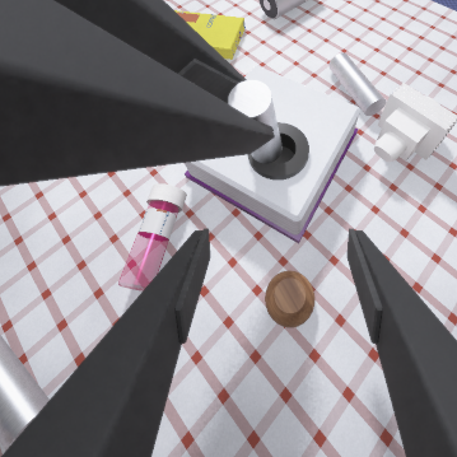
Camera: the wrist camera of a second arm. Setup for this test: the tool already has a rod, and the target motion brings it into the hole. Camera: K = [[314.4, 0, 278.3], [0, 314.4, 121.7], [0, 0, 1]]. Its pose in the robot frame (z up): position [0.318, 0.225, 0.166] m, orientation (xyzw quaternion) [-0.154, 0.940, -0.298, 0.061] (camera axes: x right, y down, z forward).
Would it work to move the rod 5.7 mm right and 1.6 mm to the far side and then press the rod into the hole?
Not yet. Swing the rod's top 5 deg right and 7 deg to the far side, pivoting on its lower end. Then make that move, and push it straight in.
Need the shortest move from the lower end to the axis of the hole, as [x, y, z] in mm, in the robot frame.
[-4.6, -3.8, 0.0]
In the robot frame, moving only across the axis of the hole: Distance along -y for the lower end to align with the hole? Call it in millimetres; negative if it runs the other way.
3.8
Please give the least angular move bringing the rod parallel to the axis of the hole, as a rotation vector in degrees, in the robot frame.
[9, -1, 0]
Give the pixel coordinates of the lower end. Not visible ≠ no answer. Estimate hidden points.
(266, 148)
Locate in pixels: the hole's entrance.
(278, 147)
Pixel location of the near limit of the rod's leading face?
(267, 163)
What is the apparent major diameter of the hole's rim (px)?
36 px
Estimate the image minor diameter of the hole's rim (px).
31 px
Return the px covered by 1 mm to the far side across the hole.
1.7
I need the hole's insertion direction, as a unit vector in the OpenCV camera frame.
[0.02, 0.58, 0.81]
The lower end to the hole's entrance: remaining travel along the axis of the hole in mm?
3.0 mm
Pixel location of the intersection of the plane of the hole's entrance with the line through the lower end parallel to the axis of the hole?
(266, 151)
